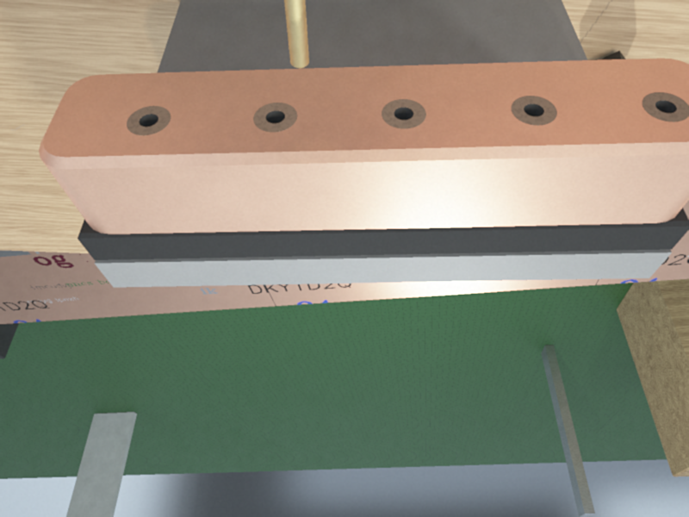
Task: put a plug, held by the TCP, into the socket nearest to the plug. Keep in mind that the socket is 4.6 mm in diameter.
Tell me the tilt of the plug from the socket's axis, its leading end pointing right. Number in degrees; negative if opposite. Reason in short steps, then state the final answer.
Leading end at [300, 64]
10 mm back along its center line: [296, 20]
If it were straight, that would be at [294, 20]
The difference has a component of 1.6 px right
At about 5.06 px/mm, that's 1.6 / 5.06 = 0.3 mm
Its back end leans asin(0.3 / 10) = 2° that way, so its leading end points left
Final answer: -2

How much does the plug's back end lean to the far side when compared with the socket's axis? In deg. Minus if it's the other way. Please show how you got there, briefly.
Leading end at [300, 64]
10 mm back along its center line: [296, 20]
If it were straight, that would be at [294, 20]
The difference has a component of 0.3 px to the near side
At about 2.86 px/mm, that's 0.3 / 2.86 = 0.1 mm
Its back end leans asin(0.1 / 10) = 1° that way, so its leading end points to the far side
Final answer: -1

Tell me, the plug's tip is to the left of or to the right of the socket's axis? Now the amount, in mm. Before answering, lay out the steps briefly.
Leading end at [300, 64], socket at [275, 117]
Gap along the axis ≈ 13.3 mm
Pushed straight in, it lands at [306, 113]
Its miss has a component of 30.8 px right
Scale that way ≈ 4.26 px/mm
Offset = 30.8 / 4.26 = 7.2 mm
Final answer: right, 7.2 mm

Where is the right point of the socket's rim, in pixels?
[285, 115]

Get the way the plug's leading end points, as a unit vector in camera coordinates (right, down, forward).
[0.00, 0.56, 0.83]

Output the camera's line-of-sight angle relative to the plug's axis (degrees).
55°
